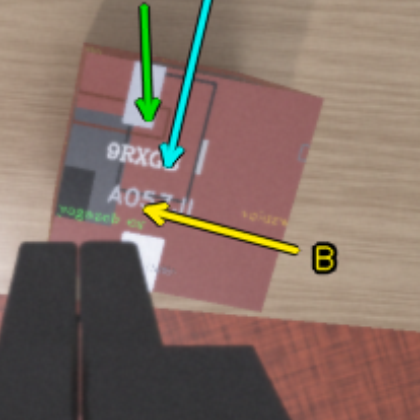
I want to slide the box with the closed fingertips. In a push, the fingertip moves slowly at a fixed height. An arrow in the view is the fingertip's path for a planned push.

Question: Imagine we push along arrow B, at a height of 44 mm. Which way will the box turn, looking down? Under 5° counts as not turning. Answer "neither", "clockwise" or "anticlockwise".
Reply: clockwise
